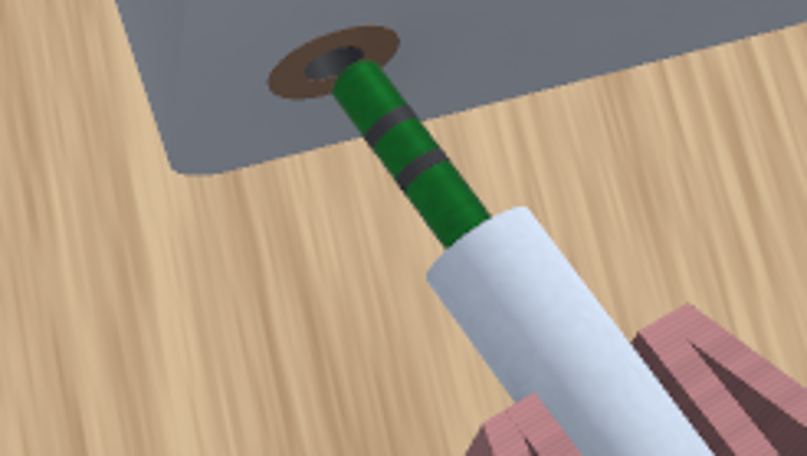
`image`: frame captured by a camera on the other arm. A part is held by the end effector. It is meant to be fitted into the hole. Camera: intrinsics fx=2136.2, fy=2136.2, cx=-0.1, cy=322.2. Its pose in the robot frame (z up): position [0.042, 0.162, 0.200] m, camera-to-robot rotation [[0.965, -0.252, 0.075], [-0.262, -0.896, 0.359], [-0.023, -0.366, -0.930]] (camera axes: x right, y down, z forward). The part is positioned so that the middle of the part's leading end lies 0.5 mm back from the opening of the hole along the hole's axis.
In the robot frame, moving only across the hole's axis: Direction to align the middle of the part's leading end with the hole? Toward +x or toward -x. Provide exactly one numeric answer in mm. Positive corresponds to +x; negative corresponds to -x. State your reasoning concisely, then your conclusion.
Move to the right ≈ -0.8 mm, along [0.96, 0.00, 0.28]
Move away from the viewer ≈ -1.3 mm, along [0.28, 0.00, -0.96]
x: -0.8 × 0.96 + -1.3 × 0.28 = -1.1 mm
So: -1.1

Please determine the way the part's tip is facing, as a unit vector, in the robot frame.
[-0.26, 0.97, -0.01]

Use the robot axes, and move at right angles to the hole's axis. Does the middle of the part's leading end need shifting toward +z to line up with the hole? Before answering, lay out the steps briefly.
Move to the right ≈ -0.8 mm, along [0.96, 0.00, 0.28]
Move away from the viewer ≈ -1.3 mm, along [0.28, 0.00, -0.96]
z: -0.8 × 0.28 + -1.3 × -0.96 = 1.0 mm
So: Yes

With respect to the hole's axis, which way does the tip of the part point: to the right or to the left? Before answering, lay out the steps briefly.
Tip at (350, 73)
20 mm back along its center line: (534, 322)
If it were straight, that would be at (456, 355)
The difference has a component of 85.2 px to the right
At about 16.9 px/mm, that's 85.2 / 16.9 = 5.0 mm
Its tail end leans asin(5.0 / 20) = 14° that way, so its tip points to the left
So: Left

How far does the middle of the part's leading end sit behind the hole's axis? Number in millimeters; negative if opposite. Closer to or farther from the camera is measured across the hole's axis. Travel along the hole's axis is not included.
1.3

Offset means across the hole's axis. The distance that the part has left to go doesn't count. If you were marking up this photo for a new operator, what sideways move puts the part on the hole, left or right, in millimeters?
Left, 0.8 mm

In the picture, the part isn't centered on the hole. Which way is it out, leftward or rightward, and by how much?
Rightward, 0.8 mm
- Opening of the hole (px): (333, 63)
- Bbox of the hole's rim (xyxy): [303, 45, 363, 79]
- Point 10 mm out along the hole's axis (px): (385, 201)
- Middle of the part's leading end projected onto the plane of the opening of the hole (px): (348, 66)
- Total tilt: 15 deg
